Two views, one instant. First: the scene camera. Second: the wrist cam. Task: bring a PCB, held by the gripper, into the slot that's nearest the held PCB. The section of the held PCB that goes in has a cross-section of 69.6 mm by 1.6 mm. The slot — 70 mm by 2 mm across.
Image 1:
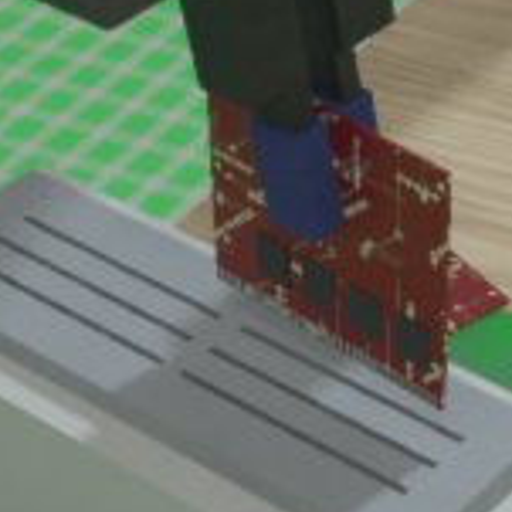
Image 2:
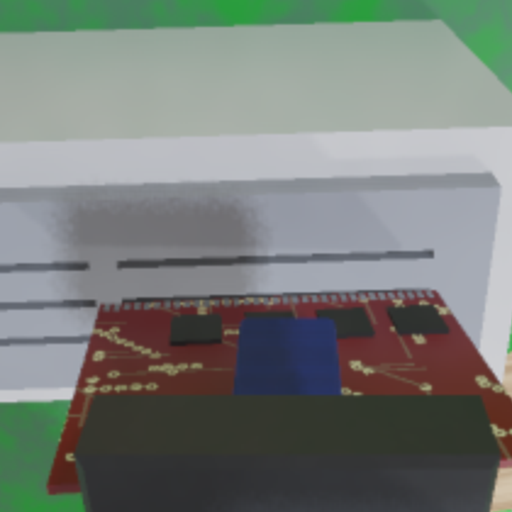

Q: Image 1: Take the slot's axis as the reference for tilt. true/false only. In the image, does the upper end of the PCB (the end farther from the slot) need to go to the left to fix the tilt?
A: true
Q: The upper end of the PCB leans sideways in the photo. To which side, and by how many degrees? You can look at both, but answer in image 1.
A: Right, 7°
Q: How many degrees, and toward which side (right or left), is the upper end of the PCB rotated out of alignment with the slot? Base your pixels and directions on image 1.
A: 7° to the right
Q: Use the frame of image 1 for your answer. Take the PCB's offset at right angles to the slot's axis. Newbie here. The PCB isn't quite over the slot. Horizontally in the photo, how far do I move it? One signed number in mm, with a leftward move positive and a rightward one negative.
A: -2.6 mm
